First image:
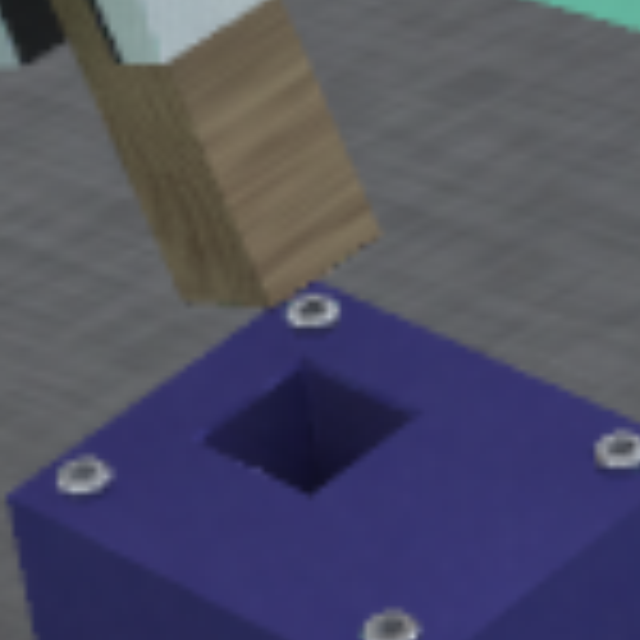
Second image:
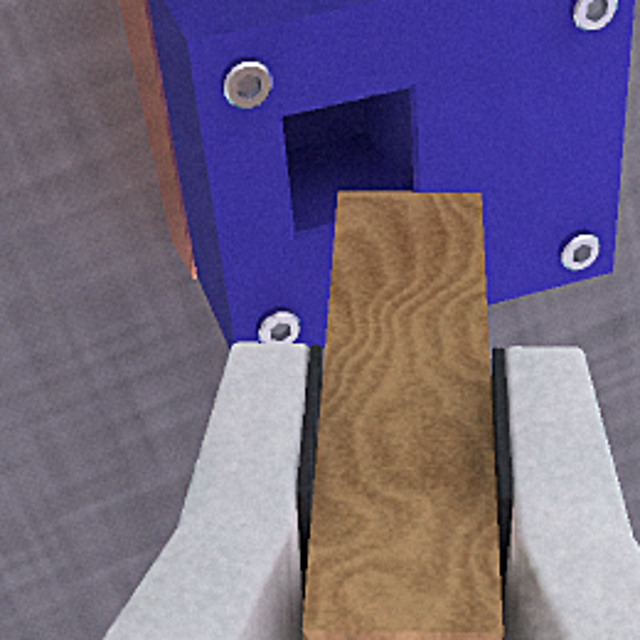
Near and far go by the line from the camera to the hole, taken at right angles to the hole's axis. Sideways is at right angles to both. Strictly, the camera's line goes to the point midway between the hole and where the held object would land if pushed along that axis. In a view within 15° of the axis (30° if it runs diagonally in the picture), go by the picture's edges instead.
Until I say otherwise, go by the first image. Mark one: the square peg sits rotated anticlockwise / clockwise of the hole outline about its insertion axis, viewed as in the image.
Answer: clockwise

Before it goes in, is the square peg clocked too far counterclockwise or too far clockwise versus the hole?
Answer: clockwise

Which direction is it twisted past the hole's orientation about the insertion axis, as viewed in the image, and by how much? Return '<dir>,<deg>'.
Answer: clockwise,2.9

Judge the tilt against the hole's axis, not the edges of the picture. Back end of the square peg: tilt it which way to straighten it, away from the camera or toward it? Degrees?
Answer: Toward the camera, 15.9°

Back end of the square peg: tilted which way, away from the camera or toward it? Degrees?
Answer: Away from the camera, 15.9°

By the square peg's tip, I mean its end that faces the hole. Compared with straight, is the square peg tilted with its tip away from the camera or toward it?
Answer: It's tilted with its tip toward the camera.

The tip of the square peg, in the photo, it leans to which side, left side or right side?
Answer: right

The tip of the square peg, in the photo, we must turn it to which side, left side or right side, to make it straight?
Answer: left

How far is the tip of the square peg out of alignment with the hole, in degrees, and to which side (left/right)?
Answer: 13.8 degrees, right
